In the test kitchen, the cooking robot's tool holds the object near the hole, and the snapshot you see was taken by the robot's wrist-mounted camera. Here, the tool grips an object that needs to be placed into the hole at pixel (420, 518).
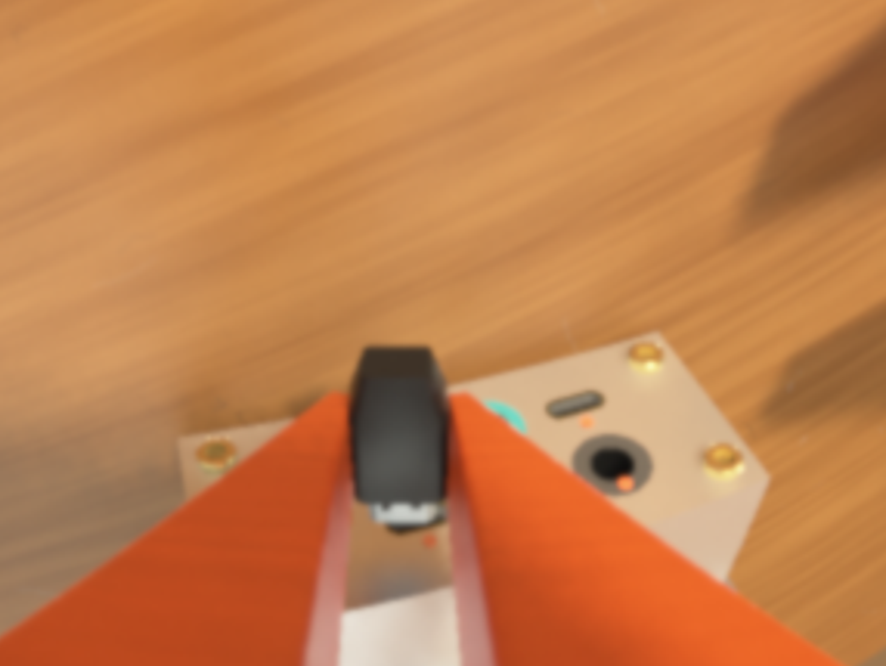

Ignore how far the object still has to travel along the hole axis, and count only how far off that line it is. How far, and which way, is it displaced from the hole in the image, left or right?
2.4 mm left
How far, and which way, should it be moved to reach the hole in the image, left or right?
2.4 mm right
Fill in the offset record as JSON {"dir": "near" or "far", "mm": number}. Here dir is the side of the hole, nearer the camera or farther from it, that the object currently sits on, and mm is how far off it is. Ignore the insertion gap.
{"dir": "near", "mm": 4.9}
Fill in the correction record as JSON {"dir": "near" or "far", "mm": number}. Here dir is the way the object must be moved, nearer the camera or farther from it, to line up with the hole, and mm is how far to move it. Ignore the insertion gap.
{"dir": "far", "mm": 4.9}
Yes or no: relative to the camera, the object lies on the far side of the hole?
No
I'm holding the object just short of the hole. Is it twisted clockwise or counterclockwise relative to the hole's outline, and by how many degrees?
Clockwise, 16 degrees.
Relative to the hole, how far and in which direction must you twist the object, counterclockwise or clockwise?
Twist it 16° counterclockwise.
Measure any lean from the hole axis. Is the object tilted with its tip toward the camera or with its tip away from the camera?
It's tilted 3° with its tip toward the camera.
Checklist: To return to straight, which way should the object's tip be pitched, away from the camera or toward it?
The tip should be pitched 3° away from the camera.
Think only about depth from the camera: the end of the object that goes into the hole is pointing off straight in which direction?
Toward the camera
